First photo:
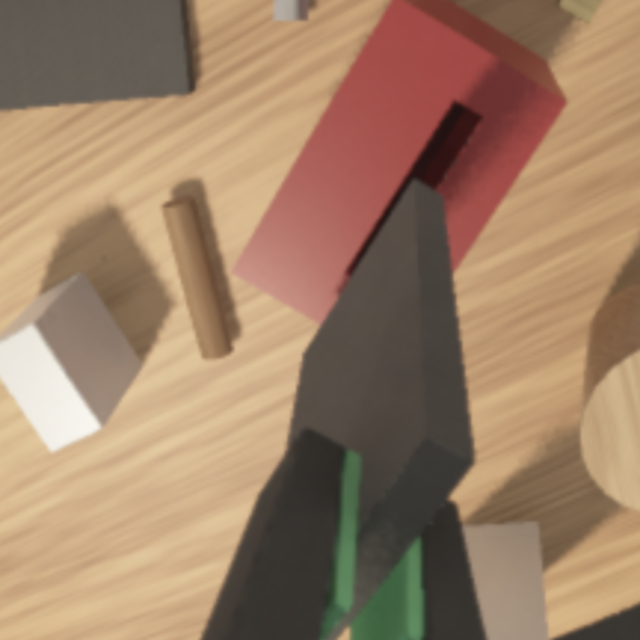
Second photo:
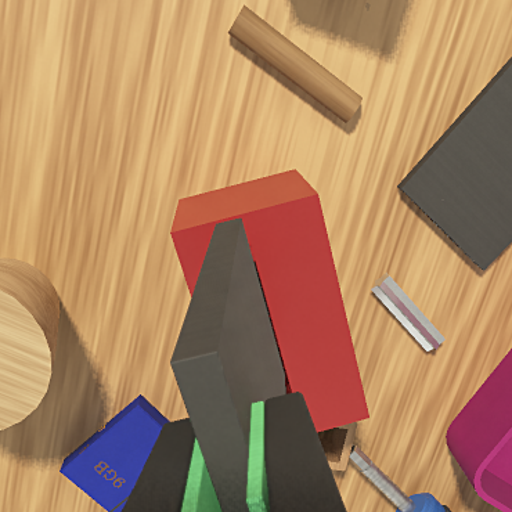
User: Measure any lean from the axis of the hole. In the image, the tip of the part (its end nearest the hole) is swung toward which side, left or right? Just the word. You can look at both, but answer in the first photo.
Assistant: left
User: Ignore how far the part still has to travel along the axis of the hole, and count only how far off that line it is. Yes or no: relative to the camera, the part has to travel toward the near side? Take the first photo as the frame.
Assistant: Yes
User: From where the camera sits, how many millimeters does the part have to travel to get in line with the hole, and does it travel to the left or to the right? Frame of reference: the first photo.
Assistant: 4.9 mm, to the right
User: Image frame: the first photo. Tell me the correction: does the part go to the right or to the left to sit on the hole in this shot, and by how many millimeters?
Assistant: To the right, 4.9 millimeters
